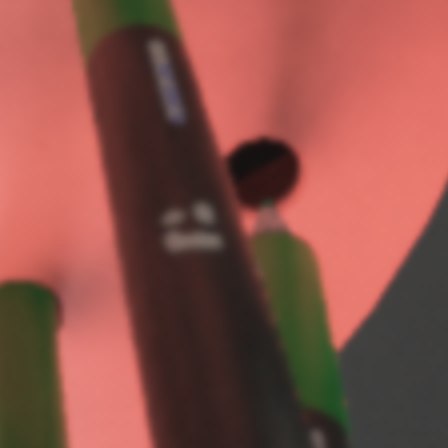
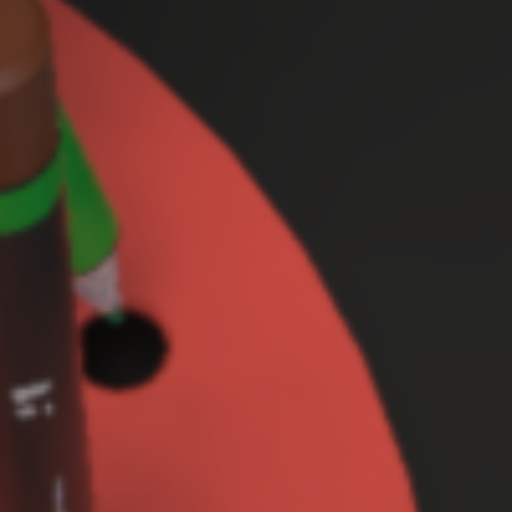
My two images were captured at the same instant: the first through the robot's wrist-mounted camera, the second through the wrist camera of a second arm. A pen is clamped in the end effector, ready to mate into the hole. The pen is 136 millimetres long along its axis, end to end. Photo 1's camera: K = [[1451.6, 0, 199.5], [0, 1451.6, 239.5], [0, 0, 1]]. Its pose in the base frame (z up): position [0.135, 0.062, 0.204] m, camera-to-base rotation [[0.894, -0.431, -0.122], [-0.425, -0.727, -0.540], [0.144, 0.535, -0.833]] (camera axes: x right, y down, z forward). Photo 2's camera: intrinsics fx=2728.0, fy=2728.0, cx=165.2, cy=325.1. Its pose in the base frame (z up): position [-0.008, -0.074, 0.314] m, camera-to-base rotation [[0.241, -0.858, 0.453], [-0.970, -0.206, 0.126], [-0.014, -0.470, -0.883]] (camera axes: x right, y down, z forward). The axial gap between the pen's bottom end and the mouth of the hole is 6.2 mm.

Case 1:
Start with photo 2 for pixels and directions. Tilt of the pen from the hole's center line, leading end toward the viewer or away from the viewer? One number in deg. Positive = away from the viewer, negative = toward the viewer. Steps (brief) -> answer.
Leading end at (116, 319)
10 mm back along its center line: (93, 276)
If it were straight, that would be at (113, 274)
The difference has a component of 0.2 px toward the viewer
At about 8.44 px/mm, that's 0.2 / 8.44 = 0.0 mm
Its tail end leans asin(0.0 / 10) = 0° that way
So: 0
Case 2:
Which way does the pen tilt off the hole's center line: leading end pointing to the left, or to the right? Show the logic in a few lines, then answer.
Leading end at (116, 319)
10 mm back along its center line: (93, 276)
If it were straight, that would be at (113, 274)
The difference has a component of 20.0 px to the left
At about 9.67 px/mm, that's 20.0 / 9.67 = 2.1 mm
Its tail end leans asin(2.1 / 10) = 12° that way, so its leading end points to the right
So: right
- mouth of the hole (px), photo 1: (260, 177)
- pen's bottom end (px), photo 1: (267, 204)
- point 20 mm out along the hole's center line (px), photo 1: (292, 266)
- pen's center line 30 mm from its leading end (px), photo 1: (280, 318)
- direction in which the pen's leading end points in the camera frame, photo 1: [0.00, -0.41, 0.91]
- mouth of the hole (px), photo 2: (119, 343)
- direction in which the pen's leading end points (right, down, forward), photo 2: [0.22, 0.45, 0.87]
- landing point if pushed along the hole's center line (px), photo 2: (117, 346)
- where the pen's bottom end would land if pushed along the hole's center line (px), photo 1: (258, 178)
